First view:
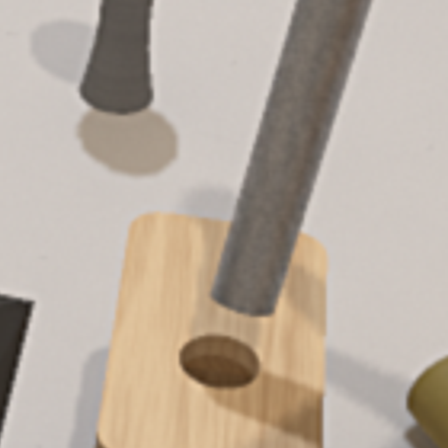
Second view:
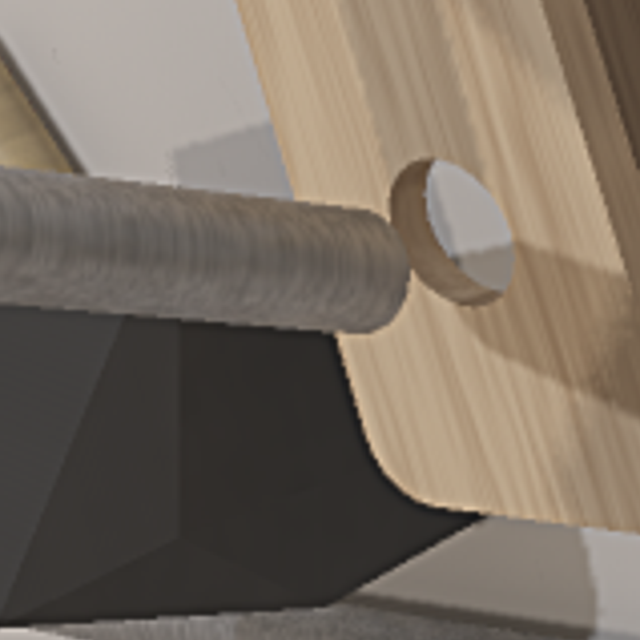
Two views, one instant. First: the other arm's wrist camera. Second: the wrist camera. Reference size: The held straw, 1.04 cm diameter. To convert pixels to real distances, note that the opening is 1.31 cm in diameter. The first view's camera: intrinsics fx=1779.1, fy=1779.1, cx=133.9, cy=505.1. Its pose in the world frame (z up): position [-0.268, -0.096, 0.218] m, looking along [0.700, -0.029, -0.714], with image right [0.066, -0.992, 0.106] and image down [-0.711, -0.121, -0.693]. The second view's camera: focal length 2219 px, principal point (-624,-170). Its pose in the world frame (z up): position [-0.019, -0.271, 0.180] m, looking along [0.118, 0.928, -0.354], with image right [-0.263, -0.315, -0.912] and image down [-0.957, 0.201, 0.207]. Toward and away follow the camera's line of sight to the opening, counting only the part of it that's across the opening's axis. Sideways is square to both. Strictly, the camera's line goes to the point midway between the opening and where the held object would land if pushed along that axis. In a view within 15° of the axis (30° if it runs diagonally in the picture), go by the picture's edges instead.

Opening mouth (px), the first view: (219,361)
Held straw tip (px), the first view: (242,302)
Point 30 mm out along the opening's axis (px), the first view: (248,207)
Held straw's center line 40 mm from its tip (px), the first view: (319,47)
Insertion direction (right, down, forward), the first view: [-0.11, 0.69, 0.71]
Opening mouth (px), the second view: (449,232)
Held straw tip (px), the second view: (357,270)
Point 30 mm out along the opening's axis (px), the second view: (177,332)
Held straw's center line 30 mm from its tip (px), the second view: (83,242)
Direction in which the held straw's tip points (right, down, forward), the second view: [0.90, 0.16, 0.41]
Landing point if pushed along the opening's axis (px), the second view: (465,231)
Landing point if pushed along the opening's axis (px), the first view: (230,362)
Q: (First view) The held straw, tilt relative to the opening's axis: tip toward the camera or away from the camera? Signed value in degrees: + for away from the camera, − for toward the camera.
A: -20
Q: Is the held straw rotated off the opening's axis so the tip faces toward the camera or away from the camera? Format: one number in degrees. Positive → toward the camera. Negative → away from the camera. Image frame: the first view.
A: 20
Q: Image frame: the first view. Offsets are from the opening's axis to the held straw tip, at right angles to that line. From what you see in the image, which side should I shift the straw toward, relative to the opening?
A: The left
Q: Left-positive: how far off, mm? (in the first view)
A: -2 mm
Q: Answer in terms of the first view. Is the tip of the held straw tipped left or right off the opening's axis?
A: Left
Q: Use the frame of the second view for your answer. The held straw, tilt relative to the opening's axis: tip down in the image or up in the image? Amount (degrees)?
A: Down, 17°
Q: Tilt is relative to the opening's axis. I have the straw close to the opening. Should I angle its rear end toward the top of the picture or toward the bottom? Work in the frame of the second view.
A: Bottom
